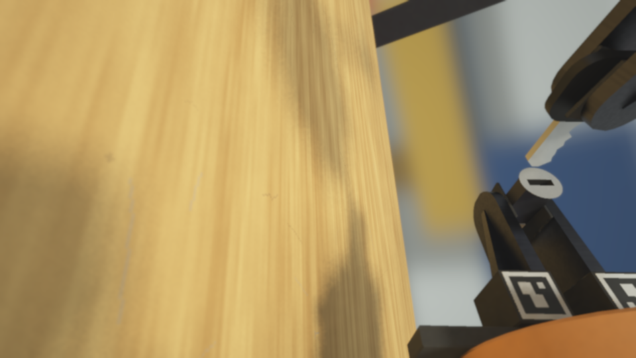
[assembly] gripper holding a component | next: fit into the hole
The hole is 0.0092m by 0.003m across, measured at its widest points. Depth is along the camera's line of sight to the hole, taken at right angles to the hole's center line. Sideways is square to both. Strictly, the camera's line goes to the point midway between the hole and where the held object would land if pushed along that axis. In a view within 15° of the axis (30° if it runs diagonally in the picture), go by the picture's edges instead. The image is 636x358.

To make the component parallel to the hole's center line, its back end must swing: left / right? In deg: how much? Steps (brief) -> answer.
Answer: Leading end at (533, 163)
30 mm back along its center line: (586, 101)
If it were straight, that would be at (585, 99)
The difference has a component of 2.0 px right
At about 3.71 px/mm, that's 2.0 / 3.71 = 0.5 mm
Its back end leans asin(0.5 / 30) = 1° that way, so its leading end points left
Answer: left, 1°
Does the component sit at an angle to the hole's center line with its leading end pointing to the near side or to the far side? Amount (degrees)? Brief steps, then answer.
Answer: If it were straight, the component would be seen about 53° from end-on
It's seen about 52° from end-on
Its back end leans 53 - 52 = 1° to the near side, so its leading end points to the far side
Answer: far side, 1°
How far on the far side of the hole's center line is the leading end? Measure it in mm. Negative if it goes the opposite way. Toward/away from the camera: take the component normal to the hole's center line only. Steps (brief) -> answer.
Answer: Leading end at (533, 163), hole at (540, 182)
Gap along the axis ≈ 0.8 mm
Pushed straight in, it lands at (532, 165)
Its miss has a component of 11.5 px to the far side
Scale that way ≈ 1.74 px/mm
Offset = 11.5 / 1.74 = 6.6 mm
Answer: 6.6
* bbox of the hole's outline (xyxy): [526, 179, 554, 185]
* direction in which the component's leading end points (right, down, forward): [0.00, 0.62, 0.79]
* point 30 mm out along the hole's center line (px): (596, 119)
